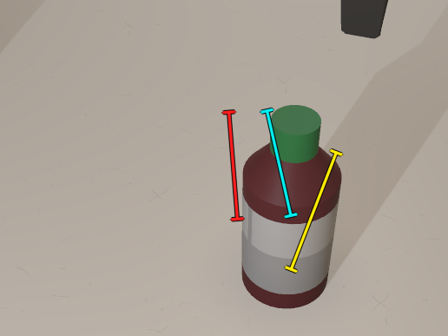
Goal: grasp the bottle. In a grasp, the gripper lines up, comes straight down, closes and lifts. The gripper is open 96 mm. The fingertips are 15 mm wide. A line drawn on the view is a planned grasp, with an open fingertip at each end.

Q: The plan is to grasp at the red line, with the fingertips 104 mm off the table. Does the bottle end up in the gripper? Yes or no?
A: No
